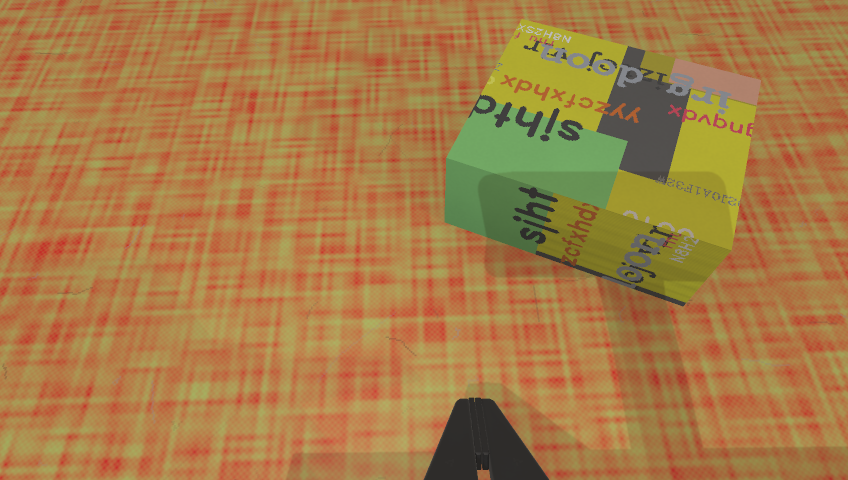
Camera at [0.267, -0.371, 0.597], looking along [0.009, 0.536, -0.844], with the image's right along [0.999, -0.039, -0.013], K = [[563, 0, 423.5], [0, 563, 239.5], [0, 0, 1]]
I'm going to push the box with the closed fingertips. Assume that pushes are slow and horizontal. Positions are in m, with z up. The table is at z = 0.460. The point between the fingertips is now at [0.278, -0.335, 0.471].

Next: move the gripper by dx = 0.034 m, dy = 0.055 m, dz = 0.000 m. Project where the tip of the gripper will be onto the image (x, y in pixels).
[578, 201]

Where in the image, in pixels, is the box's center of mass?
[597, 153]

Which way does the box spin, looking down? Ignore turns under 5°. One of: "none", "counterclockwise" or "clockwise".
none
